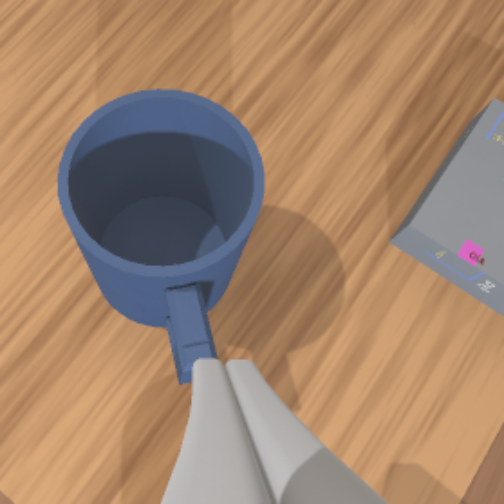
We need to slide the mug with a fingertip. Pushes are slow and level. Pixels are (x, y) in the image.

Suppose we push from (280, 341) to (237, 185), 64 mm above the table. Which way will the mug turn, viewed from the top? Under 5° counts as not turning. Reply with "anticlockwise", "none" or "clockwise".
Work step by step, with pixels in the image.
In the image, it goes mostly up.
The center of mass is at (165, 243). Projected to the push's height, it's at (165, 220).
The push's line passes right of the center of mass.
Pushing up, right of the center of mass, turns it counterclockwise.
Answer: anticlockwise
